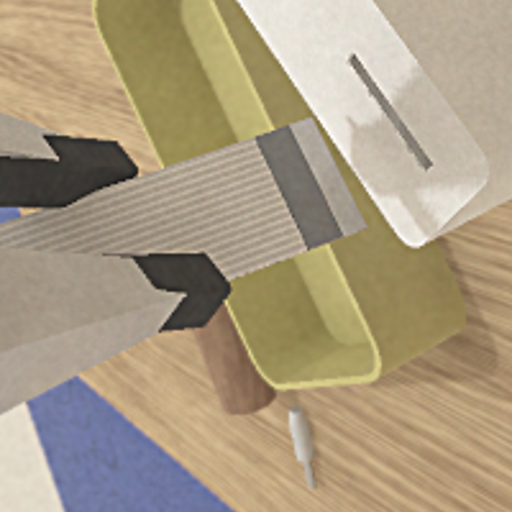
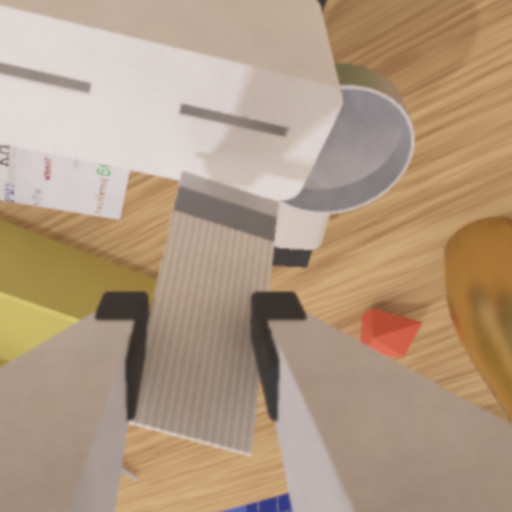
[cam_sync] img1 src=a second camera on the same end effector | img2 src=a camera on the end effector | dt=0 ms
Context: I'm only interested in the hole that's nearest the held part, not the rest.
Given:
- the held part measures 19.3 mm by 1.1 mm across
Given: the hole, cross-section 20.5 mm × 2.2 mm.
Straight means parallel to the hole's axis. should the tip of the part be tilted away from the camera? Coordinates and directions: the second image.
yes

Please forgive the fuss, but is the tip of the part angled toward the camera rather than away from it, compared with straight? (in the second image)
Yes

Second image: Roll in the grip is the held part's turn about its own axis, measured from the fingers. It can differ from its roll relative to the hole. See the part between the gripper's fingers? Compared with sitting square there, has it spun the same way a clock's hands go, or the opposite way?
It has spun the same way as a clock's hands, by 17°.

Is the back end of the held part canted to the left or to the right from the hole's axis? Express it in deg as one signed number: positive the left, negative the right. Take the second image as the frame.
9

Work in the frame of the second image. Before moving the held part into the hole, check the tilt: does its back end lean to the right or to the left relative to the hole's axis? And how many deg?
9° left

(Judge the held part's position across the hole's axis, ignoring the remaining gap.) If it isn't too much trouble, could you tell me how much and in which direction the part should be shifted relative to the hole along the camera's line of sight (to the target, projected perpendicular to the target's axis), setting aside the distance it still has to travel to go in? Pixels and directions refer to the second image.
10 mm toward the camera

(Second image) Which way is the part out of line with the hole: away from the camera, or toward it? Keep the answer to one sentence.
It is out of line away from the camera.

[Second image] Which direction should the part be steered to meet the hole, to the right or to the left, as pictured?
It should be steered to the right.

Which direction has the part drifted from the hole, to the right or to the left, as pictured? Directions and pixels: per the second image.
It has drifted to the left.

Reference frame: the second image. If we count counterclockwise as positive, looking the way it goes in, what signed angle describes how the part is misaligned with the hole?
-2°
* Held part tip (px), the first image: (338, 172)
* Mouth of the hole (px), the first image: (388, 112)
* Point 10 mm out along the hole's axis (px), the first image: (335, 135)
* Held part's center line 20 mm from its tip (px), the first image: (219, 214)
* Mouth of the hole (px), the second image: (234, 121)
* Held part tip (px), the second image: (230, 188)
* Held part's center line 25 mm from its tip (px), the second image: (213, 292)
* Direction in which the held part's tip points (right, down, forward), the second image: [0.15, -0.80, 0.58]
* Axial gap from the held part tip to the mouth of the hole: 6 mm
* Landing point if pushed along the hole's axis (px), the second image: (229, 167)
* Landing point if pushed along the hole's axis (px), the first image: (369, 158)
